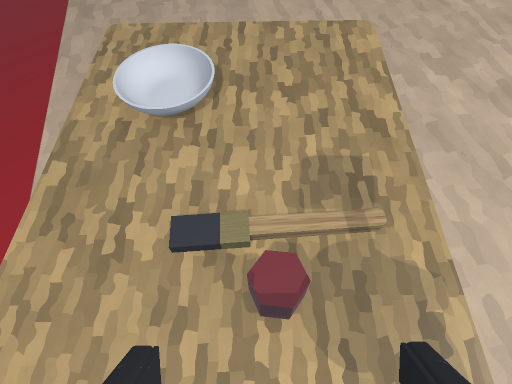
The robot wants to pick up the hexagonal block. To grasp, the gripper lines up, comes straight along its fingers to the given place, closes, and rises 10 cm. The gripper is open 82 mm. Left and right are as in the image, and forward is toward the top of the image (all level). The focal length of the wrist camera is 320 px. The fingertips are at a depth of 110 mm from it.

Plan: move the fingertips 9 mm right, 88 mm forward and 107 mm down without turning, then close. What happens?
It slips out of the fingers as they lift.

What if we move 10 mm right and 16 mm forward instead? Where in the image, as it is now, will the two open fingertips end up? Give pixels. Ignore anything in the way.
(194, 315) and (416, 311)
